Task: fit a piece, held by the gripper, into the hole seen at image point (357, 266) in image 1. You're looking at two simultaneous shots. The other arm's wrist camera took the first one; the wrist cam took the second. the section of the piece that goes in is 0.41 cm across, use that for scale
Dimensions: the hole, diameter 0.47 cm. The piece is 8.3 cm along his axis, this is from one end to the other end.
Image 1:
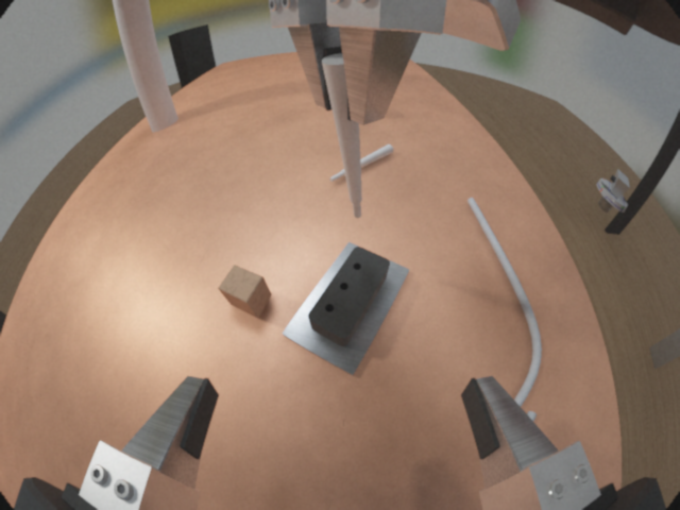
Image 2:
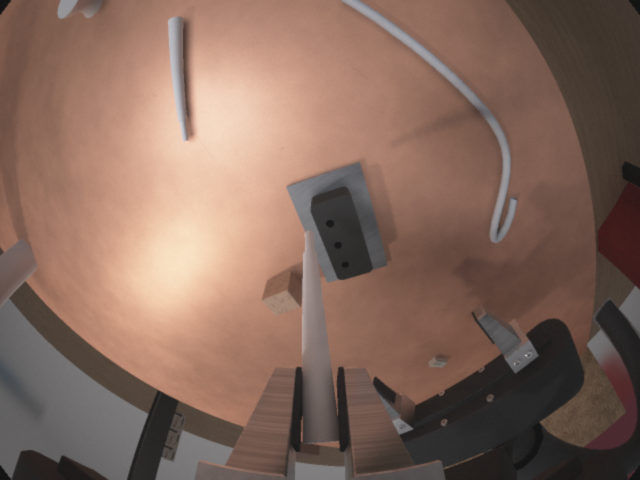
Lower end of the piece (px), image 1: [357, 215]
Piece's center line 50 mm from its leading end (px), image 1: [349, 140]
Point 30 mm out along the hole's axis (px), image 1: [360, 232]
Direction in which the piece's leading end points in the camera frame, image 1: [0.12, 0.43, 0.89]
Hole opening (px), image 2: [330, 223]
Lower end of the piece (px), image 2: [309, 233]
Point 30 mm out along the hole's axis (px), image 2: [332, 251]
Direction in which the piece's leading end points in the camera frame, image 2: [-0.06, -0.65, 0.75]
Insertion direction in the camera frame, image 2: [0.00, -0.49, 0.87]
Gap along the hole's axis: 2.8 cm
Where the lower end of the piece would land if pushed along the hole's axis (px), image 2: [311, 210]
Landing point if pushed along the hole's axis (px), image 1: [355, 247]
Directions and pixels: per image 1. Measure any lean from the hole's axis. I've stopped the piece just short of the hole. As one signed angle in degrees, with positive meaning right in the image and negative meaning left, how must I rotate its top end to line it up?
5°
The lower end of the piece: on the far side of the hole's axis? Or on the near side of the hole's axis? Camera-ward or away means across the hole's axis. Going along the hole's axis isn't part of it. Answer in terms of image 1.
Far side
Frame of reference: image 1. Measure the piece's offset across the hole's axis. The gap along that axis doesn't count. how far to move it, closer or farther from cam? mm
closer, 13 mm
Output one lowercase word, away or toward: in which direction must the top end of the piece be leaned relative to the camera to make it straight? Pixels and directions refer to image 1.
away
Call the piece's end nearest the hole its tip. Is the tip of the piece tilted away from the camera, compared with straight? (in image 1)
Yes
